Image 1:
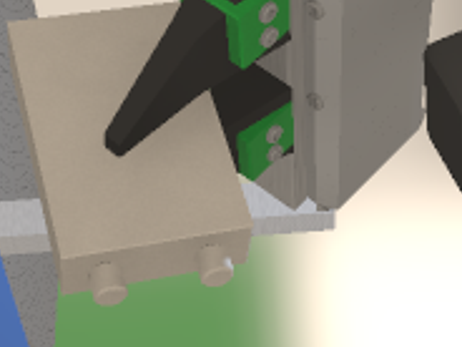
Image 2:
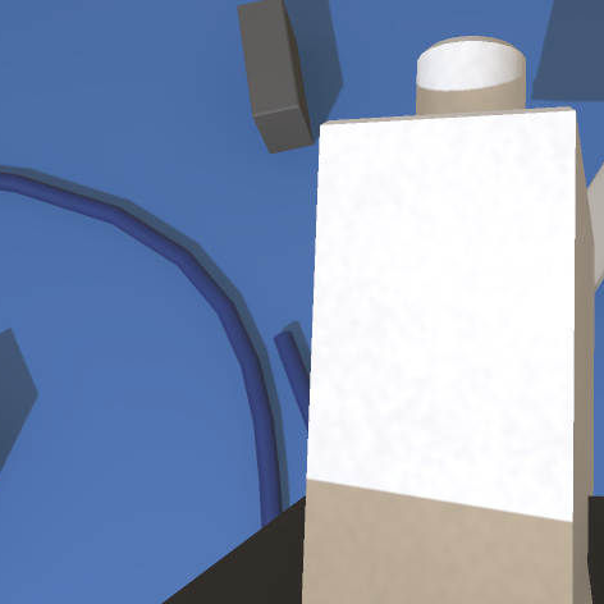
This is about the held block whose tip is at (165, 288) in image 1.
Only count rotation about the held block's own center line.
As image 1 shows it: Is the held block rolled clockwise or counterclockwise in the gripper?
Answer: Clockwise
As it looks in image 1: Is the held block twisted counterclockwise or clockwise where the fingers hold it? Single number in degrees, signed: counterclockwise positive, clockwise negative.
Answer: -9
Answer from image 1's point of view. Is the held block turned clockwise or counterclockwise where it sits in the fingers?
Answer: Clockwise
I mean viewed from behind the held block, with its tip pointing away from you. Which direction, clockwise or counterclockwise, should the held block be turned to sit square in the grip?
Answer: Clockwise
